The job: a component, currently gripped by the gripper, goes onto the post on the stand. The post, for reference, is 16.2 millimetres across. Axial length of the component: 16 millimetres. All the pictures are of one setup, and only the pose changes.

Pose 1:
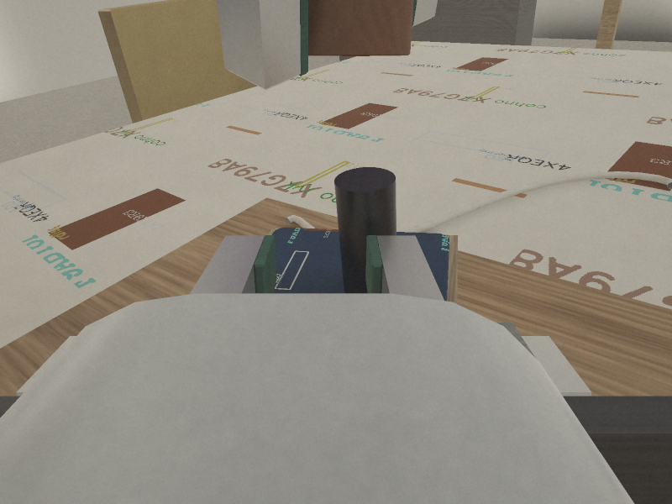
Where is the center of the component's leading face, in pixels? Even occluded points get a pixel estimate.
[338, 54]
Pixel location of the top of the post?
[364, 178]

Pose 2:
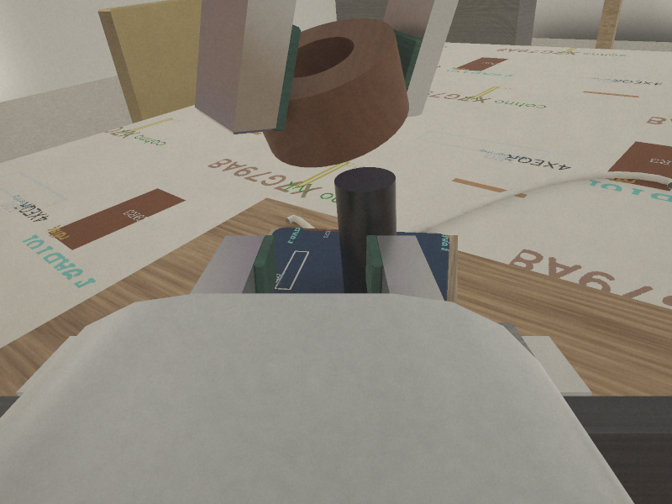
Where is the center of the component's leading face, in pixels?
[337, 122]
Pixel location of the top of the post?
[364, 178]
